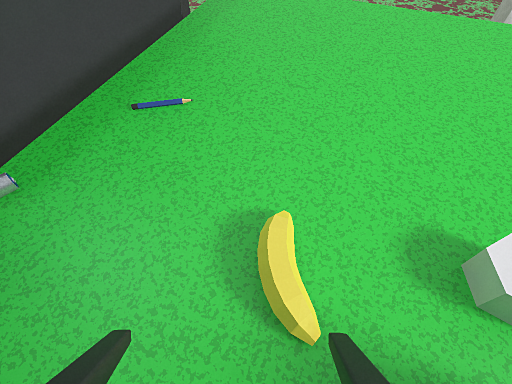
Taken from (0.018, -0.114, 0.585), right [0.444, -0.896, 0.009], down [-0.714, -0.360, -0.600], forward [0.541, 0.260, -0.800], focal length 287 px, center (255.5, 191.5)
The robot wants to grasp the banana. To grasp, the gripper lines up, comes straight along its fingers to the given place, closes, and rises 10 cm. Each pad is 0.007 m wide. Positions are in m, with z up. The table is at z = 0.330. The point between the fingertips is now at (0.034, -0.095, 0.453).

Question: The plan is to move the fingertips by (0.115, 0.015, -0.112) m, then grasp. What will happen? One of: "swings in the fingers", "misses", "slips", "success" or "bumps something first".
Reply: success

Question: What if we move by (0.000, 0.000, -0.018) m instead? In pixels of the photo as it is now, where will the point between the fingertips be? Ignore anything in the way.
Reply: (232, 344)

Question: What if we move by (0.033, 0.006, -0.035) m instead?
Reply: (252, 287)
